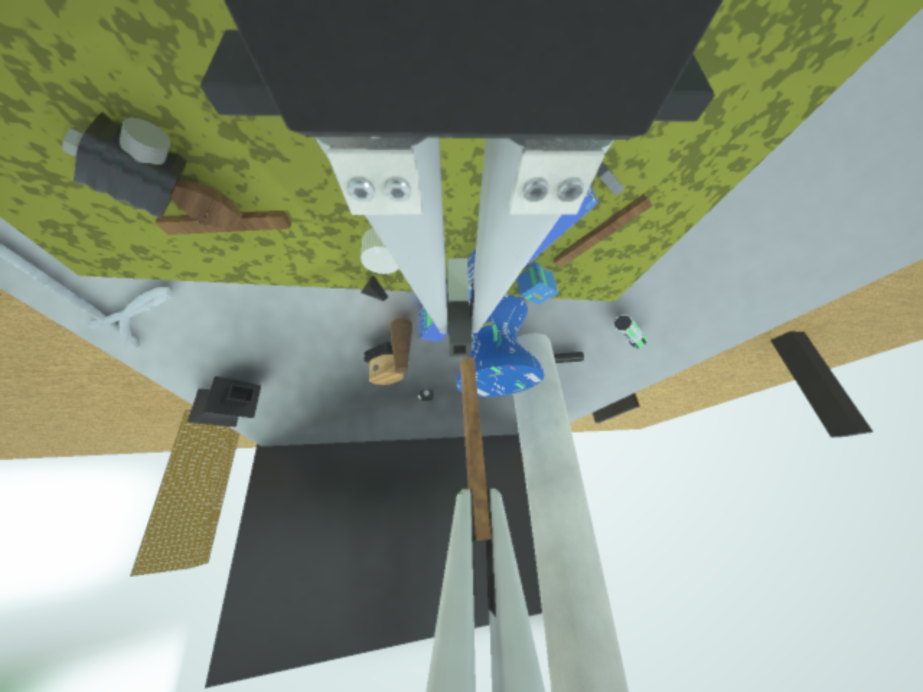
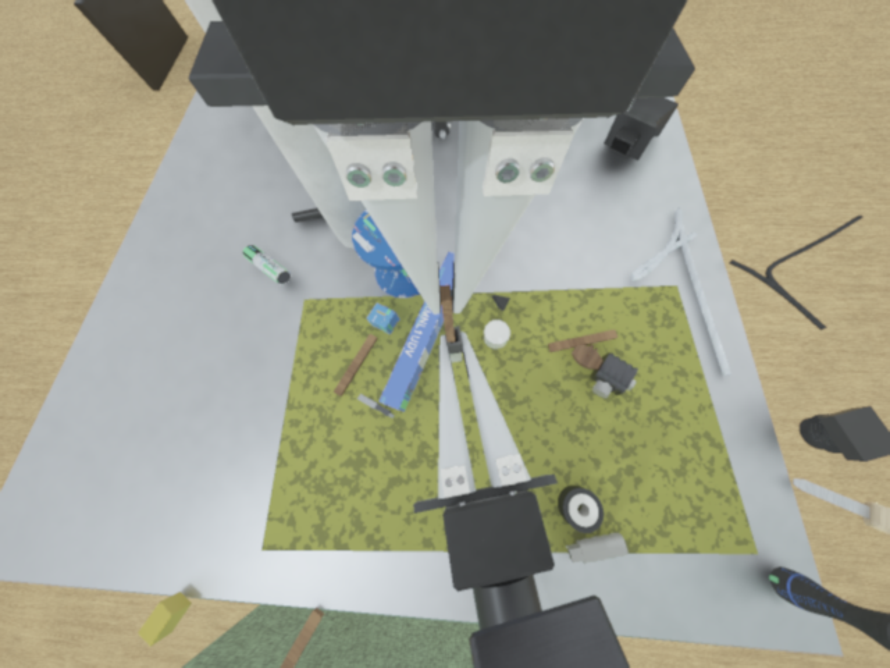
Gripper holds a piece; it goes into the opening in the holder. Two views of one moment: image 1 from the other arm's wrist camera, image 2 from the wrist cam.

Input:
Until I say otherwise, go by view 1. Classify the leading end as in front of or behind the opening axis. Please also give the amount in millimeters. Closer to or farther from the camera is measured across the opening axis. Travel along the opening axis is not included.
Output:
In front, 1.8 mm
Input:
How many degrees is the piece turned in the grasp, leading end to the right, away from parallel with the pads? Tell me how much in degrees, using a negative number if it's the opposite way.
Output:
-2.9
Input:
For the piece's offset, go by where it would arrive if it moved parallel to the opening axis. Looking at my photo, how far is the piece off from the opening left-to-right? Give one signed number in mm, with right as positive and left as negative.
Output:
+3.3 mm
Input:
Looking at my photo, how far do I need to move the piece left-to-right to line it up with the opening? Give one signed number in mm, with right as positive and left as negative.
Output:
-3.3 mm
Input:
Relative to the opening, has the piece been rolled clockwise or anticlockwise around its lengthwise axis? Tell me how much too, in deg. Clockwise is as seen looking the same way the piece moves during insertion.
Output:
Unclear from this view: probably between 29.0° clockwise and 0.0°. A closer look or another angle would help.
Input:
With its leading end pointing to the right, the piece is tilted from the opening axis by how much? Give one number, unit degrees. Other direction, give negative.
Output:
-1.7
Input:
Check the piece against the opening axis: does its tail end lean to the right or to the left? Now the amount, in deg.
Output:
Right, 1.7°
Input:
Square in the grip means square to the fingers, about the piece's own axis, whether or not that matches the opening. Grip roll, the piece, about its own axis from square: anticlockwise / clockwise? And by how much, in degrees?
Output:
Can't tell exactly from this view: probably between 14.0° clockwise and 14.0° anticlockwise. A closer look or another angle would help.
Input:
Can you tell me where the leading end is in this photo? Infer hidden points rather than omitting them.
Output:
(467,361)
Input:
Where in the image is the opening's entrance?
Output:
(460,350)
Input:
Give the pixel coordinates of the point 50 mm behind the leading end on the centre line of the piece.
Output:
(475,462)
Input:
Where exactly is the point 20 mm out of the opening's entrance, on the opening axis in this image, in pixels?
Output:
(461,385)
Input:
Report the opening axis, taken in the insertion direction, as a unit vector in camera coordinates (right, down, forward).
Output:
[-0.04, -0.88, 0.47]
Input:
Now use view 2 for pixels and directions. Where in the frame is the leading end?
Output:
(450,335)
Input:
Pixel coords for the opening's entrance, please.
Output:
(454,335)
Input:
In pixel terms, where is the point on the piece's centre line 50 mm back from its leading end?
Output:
(447,312)
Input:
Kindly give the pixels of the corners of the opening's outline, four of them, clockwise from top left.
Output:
(448,330), (457,328), (459,341), (450,342)
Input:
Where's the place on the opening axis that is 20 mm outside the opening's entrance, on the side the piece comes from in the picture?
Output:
(454,327)
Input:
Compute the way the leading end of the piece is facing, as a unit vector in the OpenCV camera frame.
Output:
[0.03, 0.32, 0.95]
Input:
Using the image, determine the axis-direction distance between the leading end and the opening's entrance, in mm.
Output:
7.4 mm
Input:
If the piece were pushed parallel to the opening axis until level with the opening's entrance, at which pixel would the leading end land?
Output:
(450,338)
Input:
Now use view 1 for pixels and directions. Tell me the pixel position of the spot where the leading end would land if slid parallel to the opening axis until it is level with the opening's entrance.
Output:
(466,348)
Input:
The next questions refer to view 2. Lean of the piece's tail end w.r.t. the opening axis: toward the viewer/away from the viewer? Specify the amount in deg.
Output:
Toward, 1.4°
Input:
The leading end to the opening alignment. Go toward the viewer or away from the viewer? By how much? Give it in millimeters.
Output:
Away, 2.5 mm
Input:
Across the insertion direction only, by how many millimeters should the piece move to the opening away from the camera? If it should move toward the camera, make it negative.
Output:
+2.5 mm
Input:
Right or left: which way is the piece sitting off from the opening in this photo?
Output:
left
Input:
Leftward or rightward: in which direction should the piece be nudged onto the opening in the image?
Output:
Rightward
